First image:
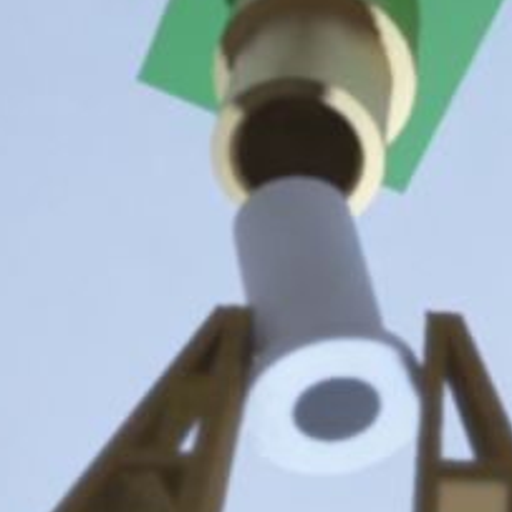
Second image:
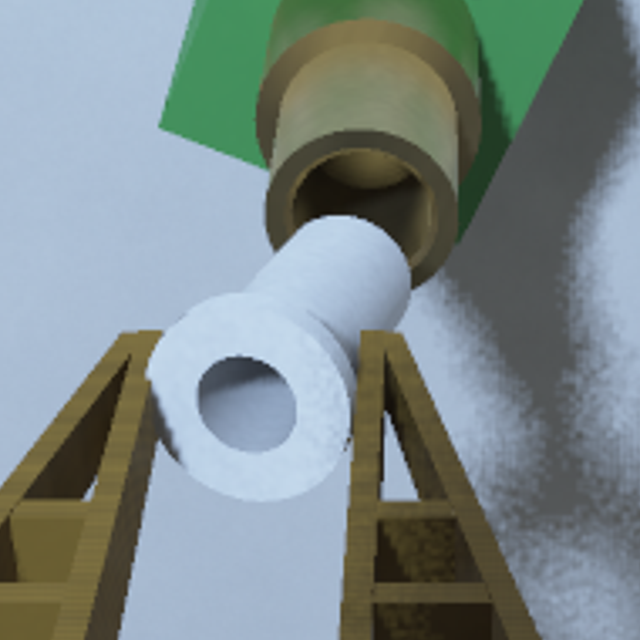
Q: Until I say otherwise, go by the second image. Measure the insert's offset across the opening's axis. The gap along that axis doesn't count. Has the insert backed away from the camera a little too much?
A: No
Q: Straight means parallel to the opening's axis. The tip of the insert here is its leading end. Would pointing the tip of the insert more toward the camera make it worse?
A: No
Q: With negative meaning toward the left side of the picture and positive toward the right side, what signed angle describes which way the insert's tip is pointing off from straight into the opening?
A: +14°
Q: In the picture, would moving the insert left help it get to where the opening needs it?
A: No
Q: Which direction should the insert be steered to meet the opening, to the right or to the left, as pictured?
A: It should be steered to the right.
